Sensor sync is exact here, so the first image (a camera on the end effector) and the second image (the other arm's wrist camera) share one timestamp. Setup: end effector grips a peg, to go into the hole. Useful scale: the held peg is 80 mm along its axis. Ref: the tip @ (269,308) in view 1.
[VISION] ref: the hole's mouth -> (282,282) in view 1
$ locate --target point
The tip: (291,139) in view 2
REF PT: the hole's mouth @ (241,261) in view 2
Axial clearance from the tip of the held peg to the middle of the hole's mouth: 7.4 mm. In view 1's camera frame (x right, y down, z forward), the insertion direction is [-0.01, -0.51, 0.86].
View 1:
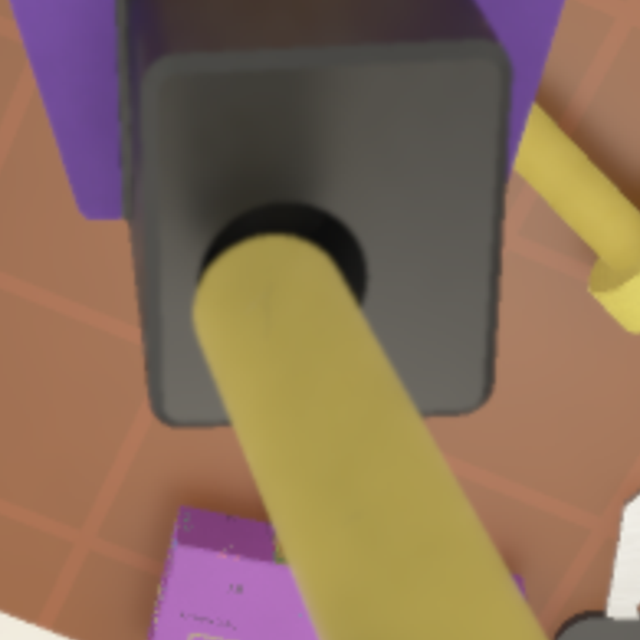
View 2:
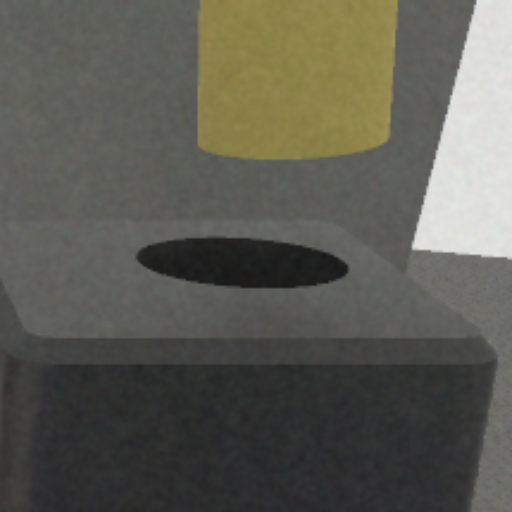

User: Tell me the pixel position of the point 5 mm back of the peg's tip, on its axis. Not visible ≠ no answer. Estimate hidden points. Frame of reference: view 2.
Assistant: (295,48)
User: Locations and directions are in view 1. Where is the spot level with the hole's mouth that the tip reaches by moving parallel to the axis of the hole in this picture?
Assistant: (259,266)
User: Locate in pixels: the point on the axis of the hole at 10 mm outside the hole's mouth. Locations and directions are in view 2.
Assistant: (261,88)
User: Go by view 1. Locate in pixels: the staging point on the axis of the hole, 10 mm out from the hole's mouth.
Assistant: (297,340)
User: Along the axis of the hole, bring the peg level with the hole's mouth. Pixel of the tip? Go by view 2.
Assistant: (275,267)
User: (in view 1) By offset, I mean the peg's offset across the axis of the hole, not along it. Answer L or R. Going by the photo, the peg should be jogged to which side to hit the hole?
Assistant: R
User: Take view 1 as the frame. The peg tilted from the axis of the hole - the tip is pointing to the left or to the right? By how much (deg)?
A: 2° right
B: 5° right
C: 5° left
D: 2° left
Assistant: C
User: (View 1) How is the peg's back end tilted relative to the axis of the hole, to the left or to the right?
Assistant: Right
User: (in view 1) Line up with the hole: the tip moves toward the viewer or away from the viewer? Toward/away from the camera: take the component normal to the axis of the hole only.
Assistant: Away
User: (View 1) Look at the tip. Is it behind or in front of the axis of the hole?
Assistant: In front
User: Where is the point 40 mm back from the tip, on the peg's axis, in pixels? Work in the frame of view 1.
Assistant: (409,599)
